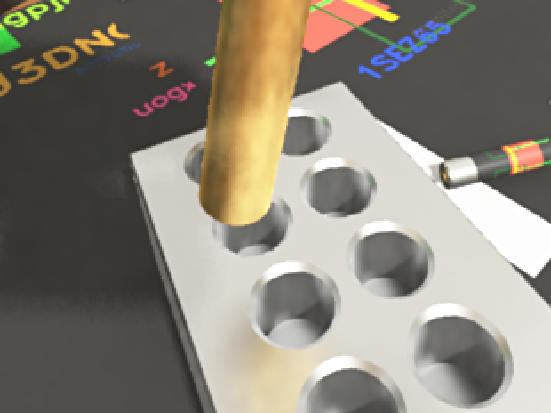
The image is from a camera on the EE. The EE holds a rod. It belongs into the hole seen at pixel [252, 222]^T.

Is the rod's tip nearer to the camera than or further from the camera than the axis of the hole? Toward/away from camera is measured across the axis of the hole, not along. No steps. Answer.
Nearer
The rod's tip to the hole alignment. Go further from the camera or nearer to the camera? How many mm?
Further, 15.0 mm
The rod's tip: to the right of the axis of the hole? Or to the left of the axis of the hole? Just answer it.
Left
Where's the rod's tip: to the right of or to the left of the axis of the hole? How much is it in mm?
Left, 3.2 mm
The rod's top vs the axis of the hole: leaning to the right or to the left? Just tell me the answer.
Right
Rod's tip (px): (234, 195)
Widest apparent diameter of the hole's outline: 71 px
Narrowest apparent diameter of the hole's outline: 57 px
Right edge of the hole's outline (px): (287, 215)
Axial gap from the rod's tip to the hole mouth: 26.7 mm
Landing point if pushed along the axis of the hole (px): (246, 274)
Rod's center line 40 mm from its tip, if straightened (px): (211, 41)
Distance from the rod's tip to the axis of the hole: 15.4 mm
